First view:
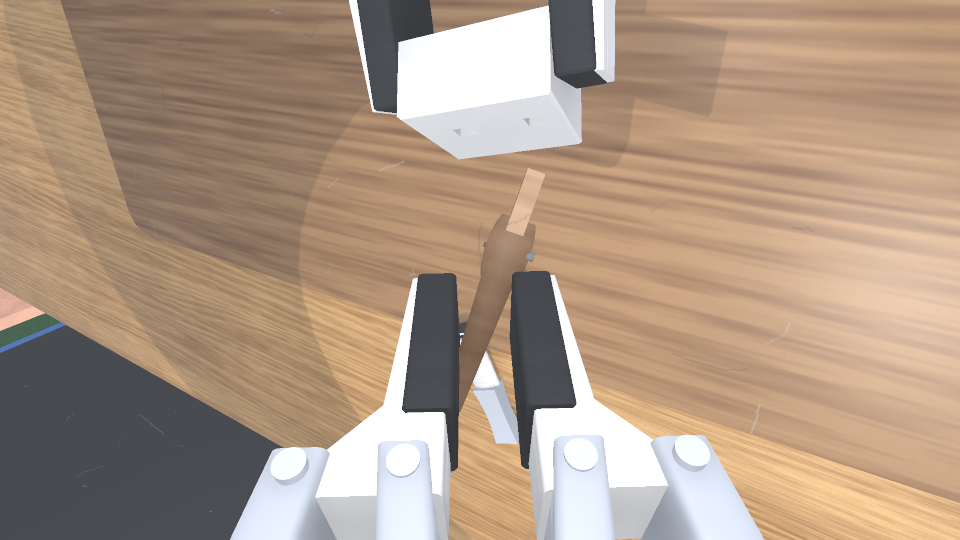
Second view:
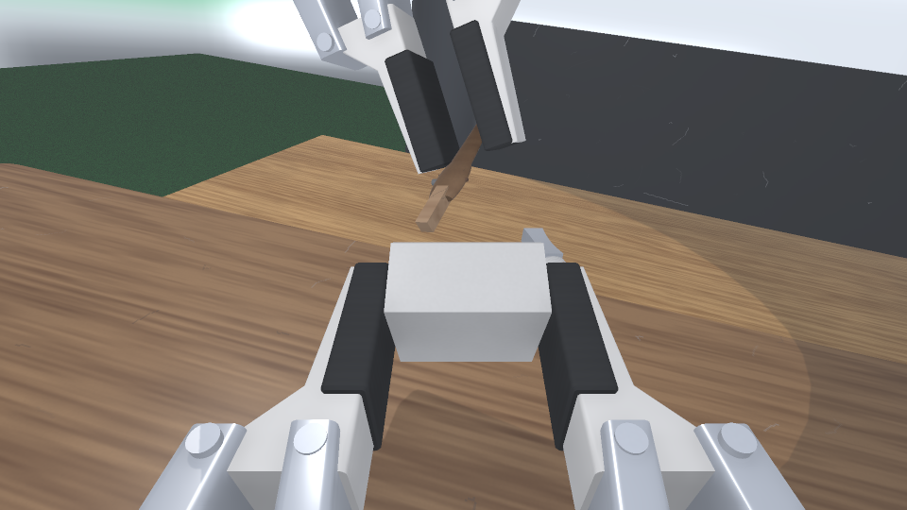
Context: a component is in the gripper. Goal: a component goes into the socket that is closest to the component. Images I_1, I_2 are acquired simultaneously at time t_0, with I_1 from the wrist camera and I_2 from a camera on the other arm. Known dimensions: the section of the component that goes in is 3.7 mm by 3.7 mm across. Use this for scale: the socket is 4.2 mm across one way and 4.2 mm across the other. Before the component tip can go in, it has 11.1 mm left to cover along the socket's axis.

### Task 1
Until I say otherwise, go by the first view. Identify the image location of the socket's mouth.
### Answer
(536, 121)
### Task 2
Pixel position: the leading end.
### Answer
(535, 171)
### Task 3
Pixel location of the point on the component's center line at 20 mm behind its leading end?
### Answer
(502, 264)
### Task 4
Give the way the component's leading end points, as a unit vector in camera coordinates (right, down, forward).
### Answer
[0.33, -0.94, -0.10]
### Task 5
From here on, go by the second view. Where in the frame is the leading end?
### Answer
(424, 227)
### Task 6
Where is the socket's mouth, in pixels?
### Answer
(423, 268)
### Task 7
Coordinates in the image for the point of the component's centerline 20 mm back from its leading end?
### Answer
(455, 173)
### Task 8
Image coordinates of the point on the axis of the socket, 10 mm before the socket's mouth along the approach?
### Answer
(425, 233)
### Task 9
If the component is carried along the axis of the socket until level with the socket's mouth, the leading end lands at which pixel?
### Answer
(422, 265)
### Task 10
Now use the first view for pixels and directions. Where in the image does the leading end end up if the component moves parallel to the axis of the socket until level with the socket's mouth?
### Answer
(535, 119)
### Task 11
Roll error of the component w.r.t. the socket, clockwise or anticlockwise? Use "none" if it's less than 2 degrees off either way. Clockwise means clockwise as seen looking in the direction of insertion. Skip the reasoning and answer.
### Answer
clockwise
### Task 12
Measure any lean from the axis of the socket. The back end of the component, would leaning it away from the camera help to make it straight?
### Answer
No
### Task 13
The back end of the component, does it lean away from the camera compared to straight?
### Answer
Yes
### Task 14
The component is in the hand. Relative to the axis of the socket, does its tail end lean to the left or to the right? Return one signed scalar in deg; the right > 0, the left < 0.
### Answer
-20
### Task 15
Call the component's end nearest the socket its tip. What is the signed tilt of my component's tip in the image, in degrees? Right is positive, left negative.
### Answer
20°
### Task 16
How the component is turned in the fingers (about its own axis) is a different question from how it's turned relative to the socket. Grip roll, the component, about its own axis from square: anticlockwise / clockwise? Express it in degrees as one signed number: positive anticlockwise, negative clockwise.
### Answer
2
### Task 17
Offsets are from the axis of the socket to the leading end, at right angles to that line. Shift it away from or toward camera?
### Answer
Away
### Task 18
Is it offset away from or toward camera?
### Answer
Toward
